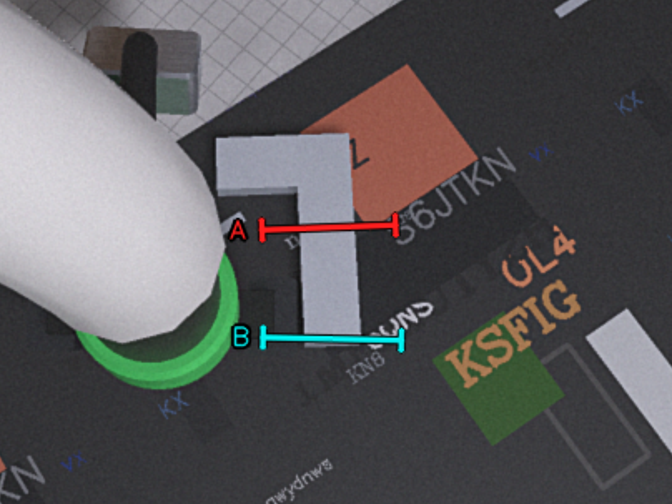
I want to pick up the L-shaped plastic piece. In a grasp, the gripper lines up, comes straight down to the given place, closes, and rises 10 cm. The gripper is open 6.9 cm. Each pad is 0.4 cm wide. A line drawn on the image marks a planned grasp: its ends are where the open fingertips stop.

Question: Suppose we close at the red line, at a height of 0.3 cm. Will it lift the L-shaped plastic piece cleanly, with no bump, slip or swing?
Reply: Yes
